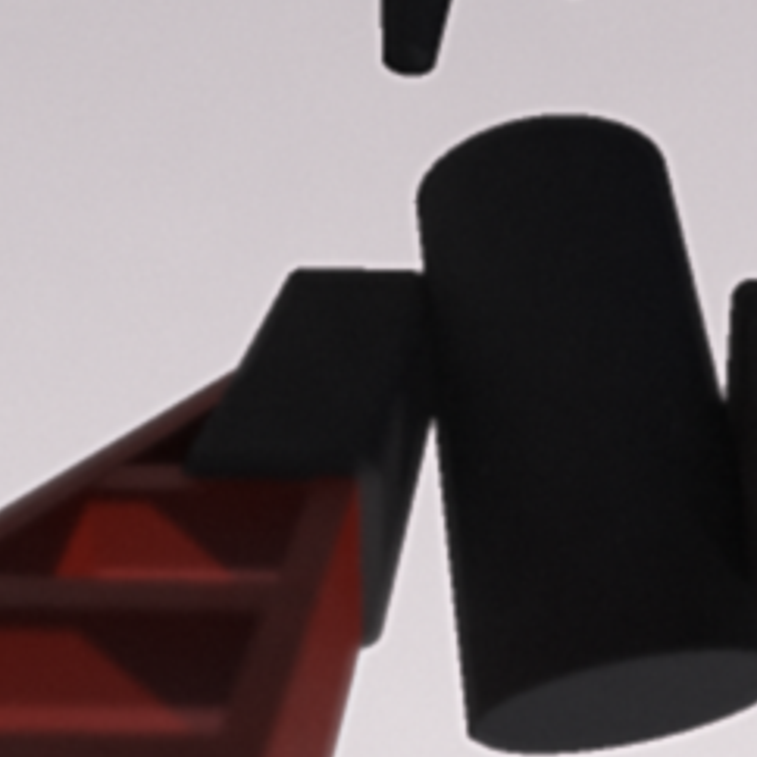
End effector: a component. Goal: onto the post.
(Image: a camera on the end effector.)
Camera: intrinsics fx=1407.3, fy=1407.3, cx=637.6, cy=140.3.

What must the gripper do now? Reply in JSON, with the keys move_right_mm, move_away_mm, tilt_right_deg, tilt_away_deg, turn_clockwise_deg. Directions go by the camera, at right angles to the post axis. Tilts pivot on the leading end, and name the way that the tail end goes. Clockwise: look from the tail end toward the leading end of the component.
{"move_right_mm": -9.5, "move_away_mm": -4.0, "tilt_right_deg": -10, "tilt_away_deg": 5, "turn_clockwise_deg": 0}
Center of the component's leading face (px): [542, 189]
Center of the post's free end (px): [408, 61]
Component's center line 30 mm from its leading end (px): [621, 636]
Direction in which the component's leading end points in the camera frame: [-0.18, -0.80, 0.58]
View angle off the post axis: 55°
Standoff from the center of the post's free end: 6.7 mm
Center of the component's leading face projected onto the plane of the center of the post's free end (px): [546, 106]
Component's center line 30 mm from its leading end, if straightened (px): [519, 654]
